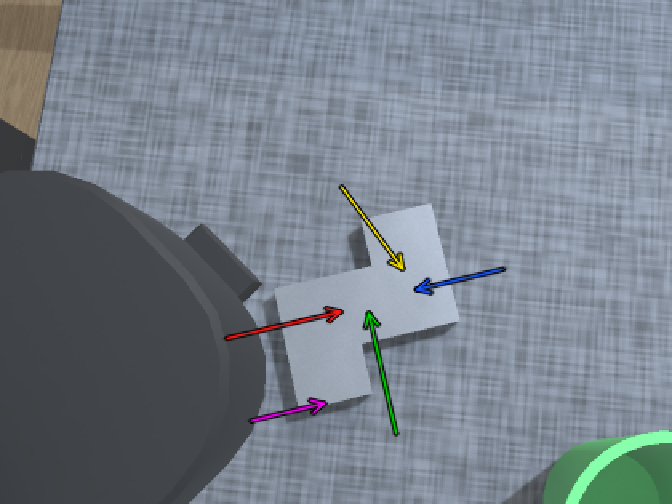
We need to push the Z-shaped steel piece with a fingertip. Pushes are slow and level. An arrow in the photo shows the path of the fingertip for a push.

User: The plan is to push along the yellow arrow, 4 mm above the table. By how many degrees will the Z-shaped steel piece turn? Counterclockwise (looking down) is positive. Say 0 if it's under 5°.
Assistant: -27
